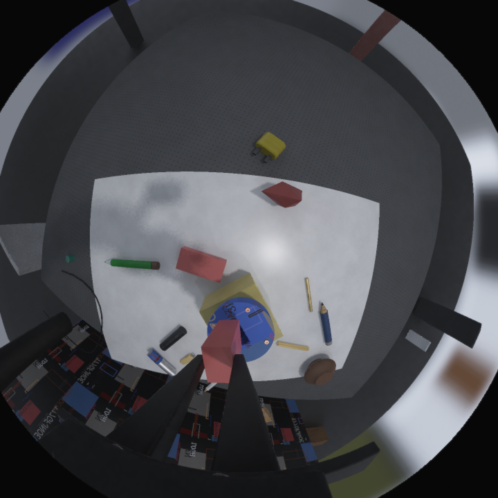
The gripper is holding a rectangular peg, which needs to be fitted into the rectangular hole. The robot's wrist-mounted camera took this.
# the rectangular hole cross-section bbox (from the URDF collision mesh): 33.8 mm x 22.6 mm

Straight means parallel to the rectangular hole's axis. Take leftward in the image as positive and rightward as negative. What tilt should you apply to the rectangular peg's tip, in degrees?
1.6°
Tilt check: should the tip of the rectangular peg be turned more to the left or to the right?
left
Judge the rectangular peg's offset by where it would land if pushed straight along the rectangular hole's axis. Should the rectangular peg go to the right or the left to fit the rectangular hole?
It should go to the right.
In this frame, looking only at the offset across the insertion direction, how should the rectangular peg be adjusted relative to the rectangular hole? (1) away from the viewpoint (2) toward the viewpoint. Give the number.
1
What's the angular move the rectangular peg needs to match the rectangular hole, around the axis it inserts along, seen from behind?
23.6 degrees counterclockwise
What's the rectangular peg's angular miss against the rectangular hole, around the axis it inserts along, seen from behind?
23.6 degrees clockwise
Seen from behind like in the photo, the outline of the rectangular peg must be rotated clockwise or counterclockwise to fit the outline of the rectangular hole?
counterclockwise
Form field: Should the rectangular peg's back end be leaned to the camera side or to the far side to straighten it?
The back end should be leaned 1.7° to the far side.
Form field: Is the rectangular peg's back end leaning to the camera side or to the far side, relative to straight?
The back end leans 1.7° to the camera side.
